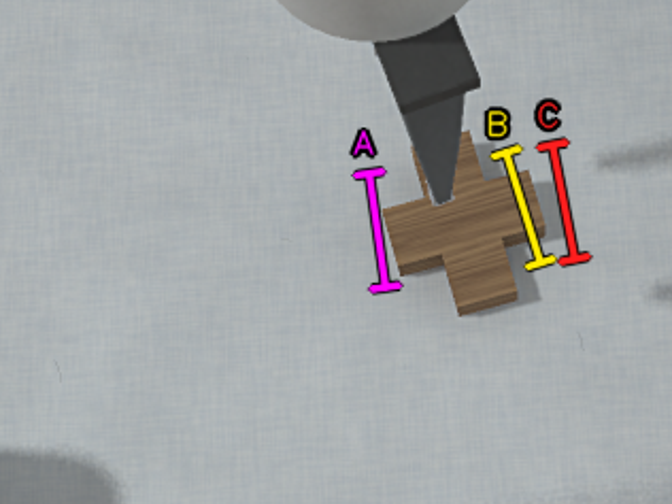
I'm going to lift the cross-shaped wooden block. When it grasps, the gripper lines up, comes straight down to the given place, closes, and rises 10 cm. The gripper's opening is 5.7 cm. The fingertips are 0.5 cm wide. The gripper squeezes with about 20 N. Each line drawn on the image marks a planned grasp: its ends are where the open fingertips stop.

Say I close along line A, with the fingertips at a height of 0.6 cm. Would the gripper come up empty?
Yes.
